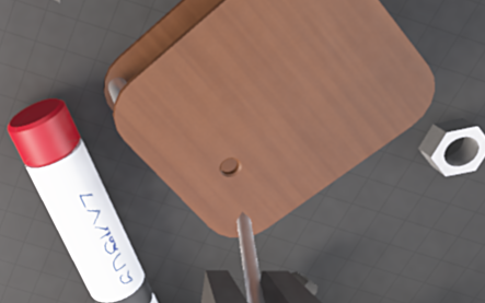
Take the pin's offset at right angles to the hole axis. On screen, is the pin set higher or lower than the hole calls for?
lower
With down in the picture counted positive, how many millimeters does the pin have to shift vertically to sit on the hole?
-2.9 mm
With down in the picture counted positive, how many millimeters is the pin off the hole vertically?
2.9 mm
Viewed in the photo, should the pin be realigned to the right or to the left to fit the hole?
Right
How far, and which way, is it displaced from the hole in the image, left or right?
2.0 mm left
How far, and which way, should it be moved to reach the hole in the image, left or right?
2.0 mm right
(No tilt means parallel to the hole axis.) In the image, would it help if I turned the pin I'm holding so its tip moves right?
No
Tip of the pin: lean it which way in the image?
Left
